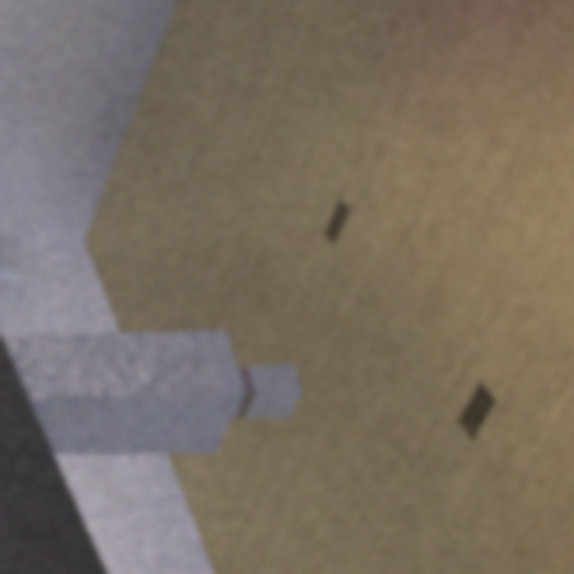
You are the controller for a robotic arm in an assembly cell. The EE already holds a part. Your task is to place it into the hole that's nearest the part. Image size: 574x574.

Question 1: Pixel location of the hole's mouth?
(476, 411)
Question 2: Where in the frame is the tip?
(292, 390)
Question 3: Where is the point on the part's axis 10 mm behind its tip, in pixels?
(163, 393)
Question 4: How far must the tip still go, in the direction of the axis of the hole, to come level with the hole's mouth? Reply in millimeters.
16.9 mm
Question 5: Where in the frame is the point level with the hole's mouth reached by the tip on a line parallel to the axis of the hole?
(492, 433)
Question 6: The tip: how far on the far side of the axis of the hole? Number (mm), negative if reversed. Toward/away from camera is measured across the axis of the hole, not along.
-2.6
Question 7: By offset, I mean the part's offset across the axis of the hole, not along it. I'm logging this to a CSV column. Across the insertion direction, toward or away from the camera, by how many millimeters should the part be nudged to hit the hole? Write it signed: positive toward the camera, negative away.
-2.6
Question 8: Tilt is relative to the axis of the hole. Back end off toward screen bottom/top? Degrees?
Toward screen bottom, 13°
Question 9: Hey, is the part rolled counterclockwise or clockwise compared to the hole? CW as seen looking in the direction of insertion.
clockwise
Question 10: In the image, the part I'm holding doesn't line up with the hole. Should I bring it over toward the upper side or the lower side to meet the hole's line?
upper
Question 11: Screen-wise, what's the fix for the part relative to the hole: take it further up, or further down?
Take it further up on the screen.
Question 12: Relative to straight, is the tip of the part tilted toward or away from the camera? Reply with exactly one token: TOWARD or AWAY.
TOWARD
